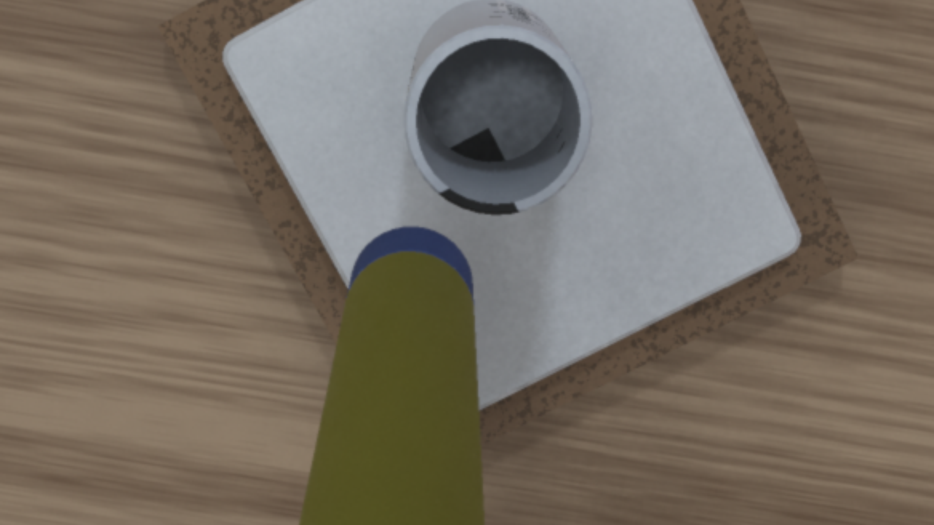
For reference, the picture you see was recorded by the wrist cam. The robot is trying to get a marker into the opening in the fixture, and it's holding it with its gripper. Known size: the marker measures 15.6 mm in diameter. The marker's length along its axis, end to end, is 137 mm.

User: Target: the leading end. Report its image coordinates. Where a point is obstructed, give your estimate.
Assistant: (411, 284)
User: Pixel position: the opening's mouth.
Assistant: (498, 122)
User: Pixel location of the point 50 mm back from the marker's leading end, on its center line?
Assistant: (401, 416)
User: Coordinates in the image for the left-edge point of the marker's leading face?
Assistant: (358, 284)
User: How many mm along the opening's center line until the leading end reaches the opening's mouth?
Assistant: Can't tell exactly from nearly end-on: probably 1 to 24 mm. A side view would help.
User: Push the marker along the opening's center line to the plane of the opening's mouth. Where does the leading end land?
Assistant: (412, 273)
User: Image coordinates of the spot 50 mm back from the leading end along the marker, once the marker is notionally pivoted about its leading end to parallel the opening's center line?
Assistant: (401, 397)
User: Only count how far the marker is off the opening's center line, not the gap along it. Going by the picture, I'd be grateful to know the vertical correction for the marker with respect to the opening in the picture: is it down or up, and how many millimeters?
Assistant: Up, 20 mm
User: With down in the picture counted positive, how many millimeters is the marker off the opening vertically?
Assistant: 20 mm
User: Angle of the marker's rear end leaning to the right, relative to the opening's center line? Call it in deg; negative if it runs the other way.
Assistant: 0
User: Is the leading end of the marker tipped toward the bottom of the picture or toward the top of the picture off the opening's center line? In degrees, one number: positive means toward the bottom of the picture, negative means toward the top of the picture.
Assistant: -2
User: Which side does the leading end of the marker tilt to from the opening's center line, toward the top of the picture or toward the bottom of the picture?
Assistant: up
